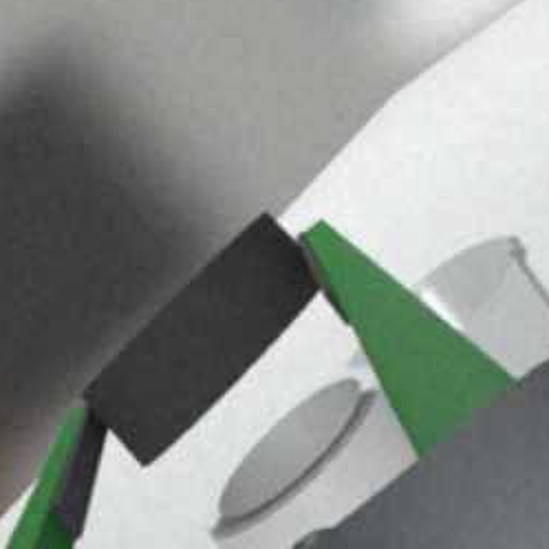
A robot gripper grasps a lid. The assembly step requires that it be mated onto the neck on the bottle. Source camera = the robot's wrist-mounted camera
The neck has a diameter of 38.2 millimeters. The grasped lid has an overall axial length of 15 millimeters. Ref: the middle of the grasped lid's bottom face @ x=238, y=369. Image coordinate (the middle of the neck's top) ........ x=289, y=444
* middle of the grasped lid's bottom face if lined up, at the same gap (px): x=225, y=365

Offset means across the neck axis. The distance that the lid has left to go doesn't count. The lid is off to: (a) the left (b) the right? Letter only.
b
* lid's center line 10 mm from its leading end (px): x=195, y=321

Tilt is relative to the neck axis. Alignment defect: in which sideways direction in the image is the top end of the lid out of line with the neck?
Left

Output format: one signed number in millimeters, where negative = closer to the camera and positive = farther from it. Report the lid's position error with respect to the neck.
-9.9
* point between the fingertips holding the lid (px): x=203, y=326
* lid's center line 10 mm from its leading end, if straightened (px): x=198, y=319

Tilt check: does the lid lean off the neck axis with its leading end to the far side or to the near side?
near side

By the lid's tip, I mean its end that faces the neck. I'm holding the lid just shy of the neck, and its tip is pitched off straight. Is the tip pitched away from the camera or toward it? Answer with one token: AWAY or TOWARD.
TOWARD
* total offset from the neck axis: 10.0 mm
